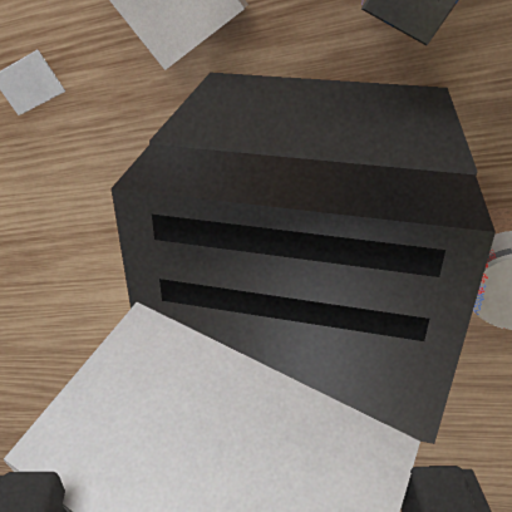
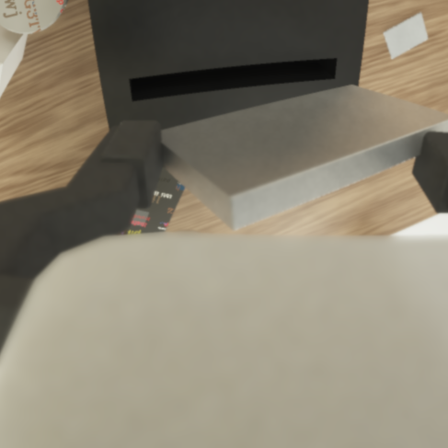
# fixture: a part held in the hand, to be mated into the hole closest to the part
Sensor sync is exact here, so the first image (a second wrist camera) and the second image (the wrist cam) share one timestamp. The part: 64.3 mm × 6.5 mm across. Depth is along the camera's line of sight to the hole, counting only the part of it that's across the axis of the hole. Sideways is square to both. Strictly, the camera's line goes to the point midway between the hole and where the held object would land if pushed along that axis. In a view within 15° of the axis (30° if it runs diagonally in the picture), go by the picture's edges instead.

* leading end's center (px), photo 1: (261, 370)
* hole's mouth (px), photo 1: (287, 309)
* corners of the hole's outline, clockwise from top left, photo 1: (159, 278), (429, 318), (424, 341), (161, 300)
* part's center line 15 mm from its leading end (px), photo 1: (223, 436)
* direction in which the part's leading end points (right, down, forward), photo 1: [0.49, -0.58, 0.65]
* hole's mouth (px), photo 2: (238, 77)
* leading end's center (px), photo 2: (265, 115)
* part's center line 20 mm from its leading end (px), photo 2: (313, 136)
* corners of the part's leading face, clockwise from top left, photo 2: (149, 133), (351, 84), (351, 104), (153, 158)
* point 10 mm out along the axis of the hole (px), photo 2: (246, 90)
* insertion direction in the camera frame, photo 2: [-0.24, -0.58, 0.78]
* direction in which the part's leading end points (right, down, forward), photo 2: [-0.51, -0.35, 0.78]
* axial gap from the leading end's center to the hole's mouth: 21 mm
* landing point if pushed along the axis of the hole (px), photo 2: (245, 83)
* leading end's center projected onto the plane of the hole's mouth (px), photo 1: (277, 299)
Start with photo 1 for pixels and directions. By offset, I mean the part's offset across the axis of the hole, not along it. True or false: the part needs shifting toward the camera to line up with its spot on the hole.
False
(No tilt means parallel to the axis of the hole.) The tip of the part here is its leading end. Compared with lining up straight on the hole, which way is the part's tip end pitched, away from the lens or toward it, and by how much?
Toward the lens, 14°
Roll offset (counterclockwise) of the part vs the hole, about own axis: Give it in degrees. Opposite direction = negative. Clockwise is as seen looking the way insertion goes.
-1
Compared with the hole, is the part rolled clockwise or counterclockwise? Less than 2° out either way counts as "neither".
neither
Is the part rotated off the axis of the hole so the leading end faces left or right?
right
